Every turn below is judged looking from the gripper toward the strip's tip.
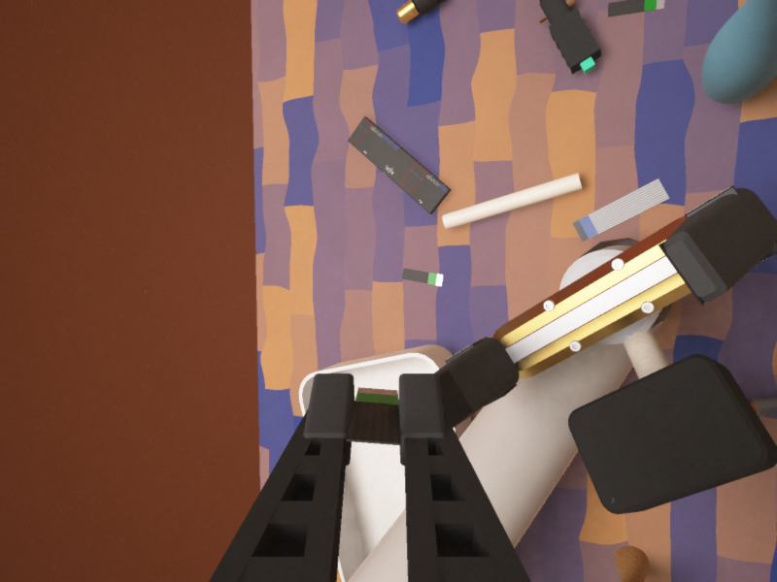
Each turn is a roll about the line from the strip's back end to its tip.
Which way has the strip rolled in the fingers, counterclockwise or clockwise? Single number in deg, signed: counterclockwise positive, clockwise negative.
-5
